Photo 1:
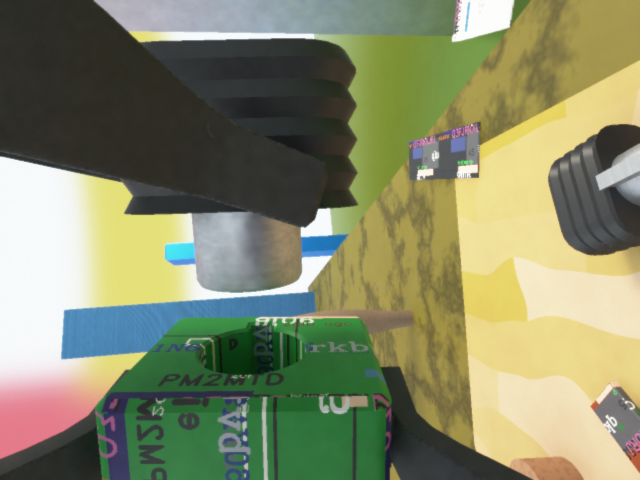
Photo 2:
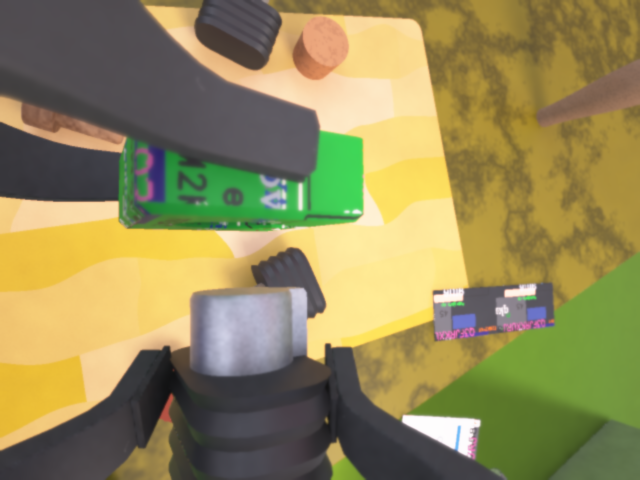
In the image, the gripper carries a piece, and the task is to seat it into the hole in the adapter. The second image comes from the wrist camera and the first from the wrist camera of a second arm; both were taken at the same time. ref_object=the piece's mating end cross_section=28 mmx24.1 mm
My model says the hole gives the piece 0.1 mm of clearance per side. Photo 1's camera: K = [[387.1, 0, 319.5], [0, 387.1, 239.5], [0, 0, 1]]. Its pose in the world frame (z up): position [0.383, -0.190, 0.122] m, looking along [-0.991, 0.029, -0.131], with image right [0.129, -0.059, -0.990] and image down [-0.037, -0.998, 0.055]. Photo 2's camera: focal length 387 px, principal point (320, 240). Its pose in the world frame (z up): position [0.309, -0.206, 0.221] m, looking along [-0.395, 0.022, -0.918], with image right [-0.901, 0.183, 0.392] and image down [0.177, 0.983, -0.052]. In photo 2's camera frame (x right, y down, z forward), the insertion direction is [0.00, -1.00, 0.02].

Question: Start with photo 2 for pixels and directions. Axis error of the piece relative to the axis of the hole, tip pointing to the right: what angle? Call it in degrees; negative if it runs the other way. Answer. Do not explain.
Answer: 0
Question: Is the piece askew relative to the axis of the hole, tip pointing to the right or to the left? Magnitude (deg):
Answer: 0 degrees
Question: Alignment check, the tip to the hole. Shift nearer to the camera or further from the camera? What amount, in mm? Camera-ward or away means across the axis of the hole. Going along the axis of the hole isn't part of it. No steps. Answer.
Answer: 0.4 mm nearer
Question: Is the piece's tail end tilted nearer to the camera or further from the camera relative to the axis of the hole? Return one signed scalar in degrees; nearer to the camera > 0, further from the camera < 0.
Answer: +1
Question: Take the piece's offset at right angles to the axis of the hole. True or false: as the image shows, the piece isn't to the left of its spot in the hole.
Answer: True
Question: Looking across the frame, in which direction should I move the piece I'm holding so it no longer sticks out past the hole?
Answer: To the left.
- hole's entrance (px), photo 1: (253, 347)
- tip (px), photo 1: (251, 278)
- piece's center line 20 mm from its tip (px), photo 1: (245, 192)
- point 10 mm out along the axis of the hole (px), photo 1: (252, 306)
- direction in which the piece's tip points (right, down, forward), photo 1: [0.03, 0.99, 0.15]
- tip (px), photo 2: (242, 290)
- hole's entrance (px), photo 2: (231, 225)
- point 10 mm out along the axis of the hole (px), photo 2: (231, 267)
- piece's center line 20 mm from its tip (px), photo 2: (242, 374)
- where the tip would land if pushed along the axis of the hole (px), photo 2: (242, 225)
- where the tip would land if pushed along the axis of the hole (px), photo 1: (253, 343)
